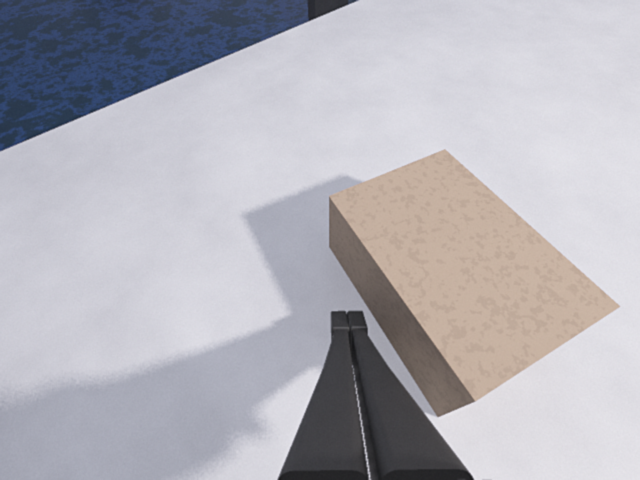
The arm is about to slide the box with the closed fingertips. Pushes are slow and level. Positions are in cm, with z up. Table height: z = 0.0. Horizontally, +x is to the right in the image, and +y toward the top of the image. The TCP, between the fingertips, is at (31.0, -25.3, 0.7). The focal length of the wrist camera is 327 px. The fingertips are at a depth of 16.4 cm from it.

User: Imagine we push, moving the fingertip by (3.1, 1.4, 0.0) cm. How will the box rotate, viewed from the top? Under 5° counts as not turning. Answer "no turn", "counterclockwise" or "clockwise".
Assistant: no turn

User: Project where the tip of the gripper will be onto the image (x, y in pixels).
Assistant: (404, 301)

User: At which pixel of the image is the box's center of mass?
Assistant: (441, 270)
